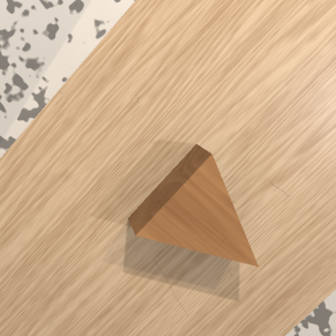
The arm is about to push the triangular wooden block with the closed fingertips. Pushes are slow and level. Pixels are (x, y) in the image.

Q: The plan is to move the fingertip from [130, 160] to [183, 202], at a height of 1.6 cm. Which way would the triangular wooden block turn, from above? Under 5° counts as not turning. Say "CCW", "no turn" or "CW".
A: no turn
